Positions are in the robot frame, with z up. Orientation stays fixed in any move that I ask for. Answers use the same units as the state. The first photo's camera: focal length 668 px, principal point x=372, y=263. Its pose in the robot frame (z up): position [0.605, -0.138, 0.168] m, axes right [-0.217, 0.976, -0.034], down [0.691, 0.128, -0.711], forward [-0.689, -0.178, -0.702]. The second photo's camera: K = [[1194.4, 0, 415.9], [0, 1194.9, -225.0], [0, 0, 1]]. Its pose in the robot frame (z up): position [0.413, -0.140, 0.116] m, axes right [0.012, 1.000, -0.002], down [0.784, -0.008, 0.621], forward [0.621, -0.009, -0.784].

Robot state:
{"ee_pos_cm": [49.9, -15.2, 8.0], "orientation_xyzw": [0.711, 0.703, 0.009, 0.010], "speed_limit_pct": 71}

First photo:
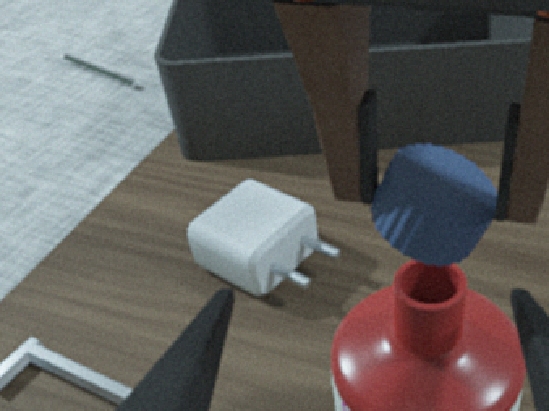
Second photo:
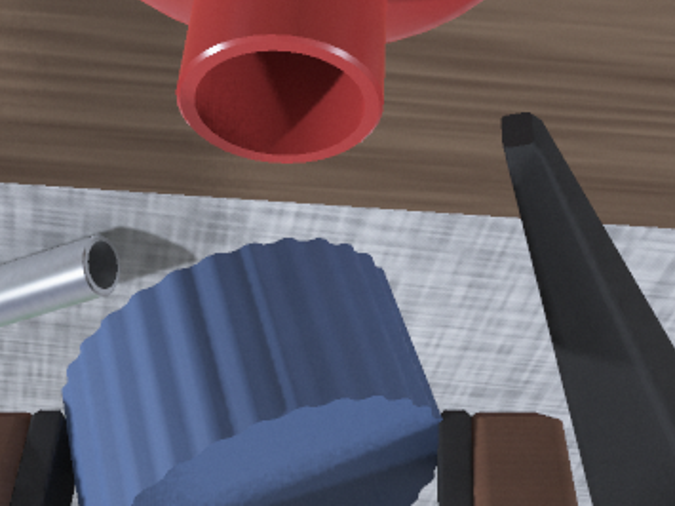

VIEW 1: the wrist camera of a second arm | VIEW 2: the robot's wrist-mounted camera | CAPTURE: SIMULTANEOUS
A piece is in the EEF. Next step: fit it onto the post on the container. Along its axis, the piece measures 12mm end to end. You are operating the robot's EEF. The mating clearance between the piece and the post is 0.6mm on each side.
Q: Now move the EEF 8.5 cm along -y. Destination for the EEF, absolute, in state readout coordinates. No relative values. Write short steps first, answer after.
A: Now at [49.9, -15.2, 8.0]
Move by [0.0, -8.5, 0.0]
x: 49.9 + 0.0 = 49.9
y: -15.2 - 8.5 = -23.7
z: 8.0 + 0.0 = 8.0
Answer: [49.9, -23.7, 8.0]

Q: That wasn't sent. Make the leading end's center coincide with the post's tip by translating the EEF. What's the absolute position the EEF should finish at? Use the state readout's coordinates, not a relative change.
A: [49.7, -15.0, 6.0]
